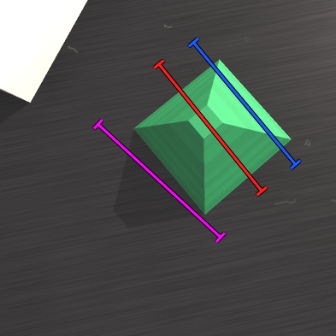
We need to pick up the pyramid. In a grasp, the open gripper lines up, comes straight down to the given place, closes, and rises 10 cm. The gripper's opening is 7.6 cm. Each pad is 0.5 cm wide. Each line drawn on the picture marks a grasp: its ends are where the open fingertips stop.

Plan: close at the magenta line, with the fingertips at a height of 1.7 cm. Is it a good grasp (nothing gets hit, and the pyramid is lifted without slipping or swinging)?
No.
